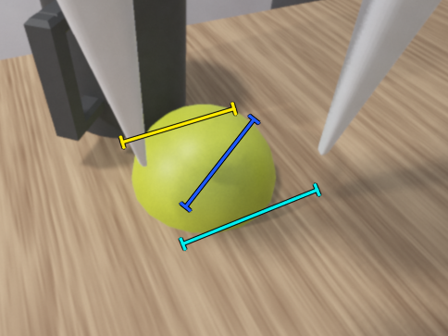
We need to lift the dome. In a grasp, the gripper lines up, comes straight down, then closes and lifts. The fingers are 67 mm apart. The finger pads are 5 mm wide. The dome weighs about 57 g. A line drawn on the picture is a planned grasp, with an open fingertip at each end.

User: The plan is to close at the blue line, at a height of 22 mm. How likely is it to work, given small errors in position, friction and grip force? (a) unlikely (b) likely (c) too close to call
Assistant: a
